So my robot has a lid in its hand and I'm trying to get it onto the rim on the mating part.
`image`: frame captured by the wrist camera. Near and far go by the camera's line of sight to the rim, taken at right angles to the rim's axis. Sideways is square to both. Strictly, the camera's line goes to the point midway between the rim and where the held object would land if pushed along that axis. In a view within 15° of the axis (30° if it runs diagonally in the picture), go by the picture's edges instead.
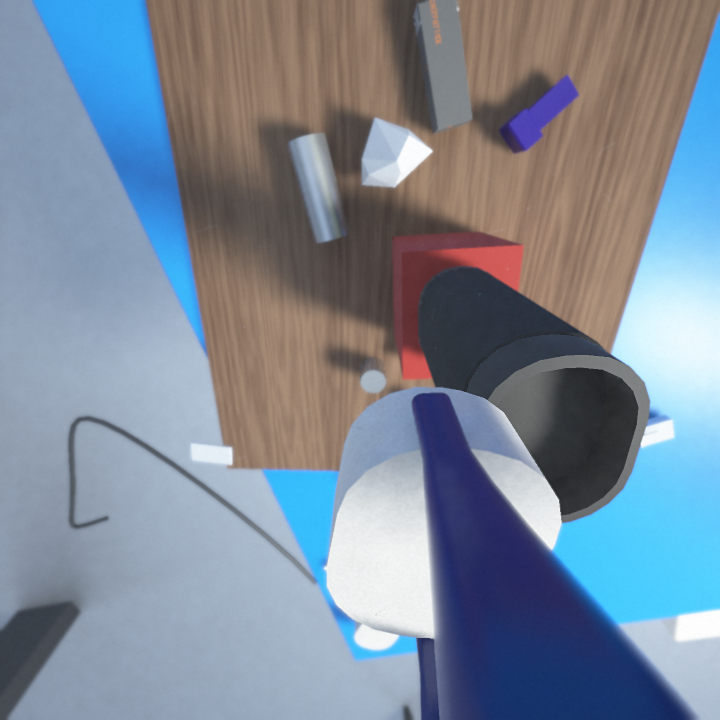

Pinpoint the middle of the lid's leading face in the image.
(422, 479)
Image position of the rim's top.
(556, 450)
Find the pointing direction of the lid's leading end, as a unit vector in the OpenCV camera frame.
[0.02, -0.41, 0.91]
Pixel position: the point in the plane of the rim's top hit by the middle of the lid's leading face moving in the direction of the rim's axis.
(422, 478)
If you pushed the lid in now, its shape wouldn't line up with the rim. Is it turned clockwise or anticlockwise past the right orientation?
It's turned clockwise past it.
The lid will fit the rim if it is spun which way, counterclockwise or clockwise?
counterclockwise
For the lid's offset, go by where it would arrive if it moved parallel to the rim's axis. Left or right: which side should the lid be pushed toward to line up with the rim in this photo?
right
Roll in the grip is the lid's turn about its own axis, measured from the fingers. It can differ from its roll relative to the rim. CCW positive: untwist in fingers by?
+13°
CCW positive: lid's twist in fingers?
-13°
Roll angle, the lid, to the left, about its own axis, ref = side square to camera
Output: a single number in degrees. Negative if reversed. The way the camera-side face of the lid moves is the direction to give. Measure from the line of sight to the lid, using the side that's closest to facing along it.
-22
